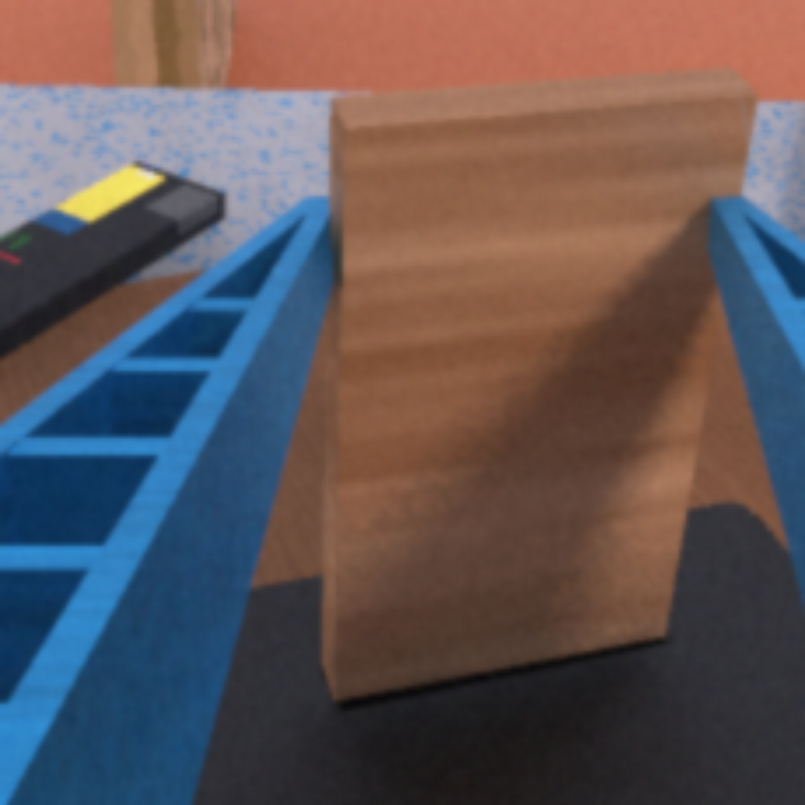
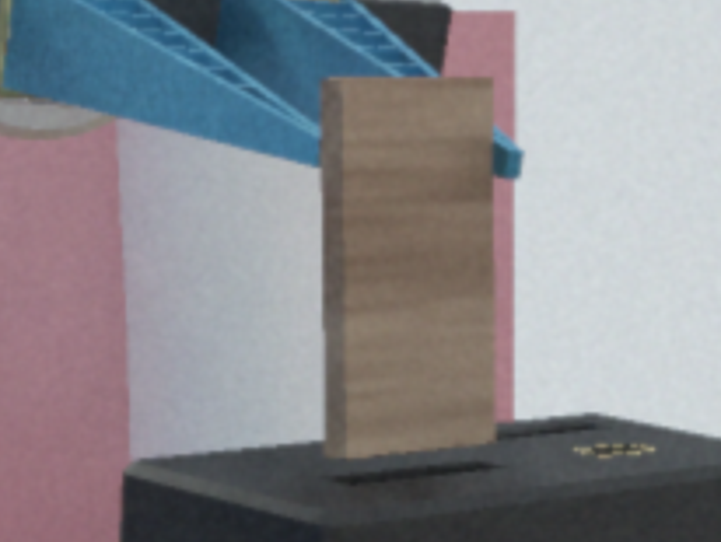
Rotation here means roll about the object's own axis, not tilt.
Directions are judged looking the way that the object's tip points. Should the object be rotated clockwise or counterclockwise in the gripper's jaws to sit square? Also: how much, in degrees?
clockwise, 19°

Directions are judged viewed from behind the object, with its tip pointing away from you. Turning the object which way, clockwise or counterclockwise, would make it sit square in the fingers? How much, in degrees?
clockwise, 19°
